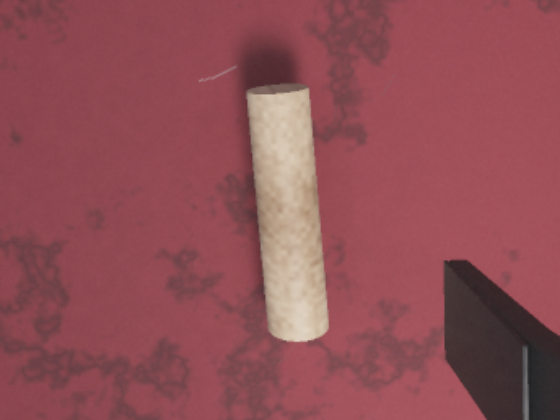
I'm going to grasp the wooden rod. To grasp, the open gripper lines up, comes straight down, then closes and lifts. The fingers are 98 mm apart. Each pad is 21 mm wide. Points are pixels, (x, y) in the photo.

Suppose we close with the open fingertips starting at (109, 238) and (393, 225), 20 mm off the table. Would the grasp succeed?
No
